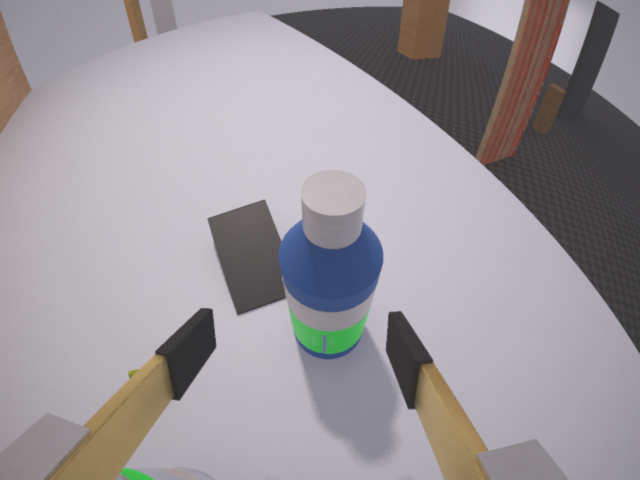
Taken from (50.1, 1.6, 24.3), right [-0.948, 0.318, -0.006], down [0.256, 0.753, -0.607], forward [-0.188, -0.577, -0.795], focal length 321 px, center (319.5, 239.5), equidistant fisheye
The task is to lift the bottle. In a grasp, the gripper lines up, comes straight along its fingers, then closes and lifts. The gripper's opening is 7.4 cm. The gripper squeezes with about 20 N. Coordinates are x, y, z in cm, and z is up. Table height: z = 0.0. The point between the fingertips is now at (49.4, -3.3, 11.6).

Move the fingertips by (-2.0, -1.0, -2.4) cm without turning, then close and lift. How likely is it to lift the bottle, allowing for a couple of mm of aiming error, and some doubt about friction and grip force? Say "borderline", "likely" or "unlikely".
unlikely

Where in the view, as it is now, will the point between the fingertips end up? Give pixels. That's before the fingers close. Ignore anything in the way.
(335, 320)
